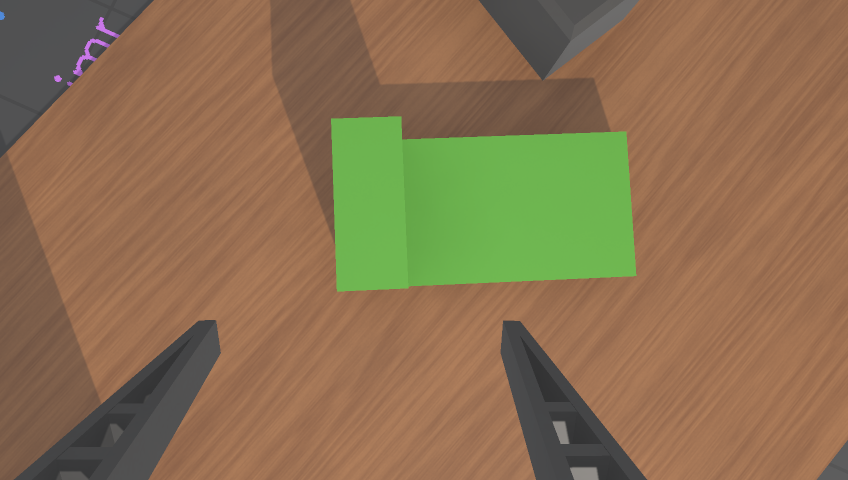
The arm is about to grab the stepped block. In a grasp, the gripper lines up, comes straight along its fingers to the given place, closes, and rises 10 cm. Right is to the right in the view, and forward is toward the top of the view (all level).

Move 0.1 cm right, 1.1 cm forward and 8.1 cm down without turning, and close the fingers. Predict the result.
It's held firmly, and lifts cleanly.
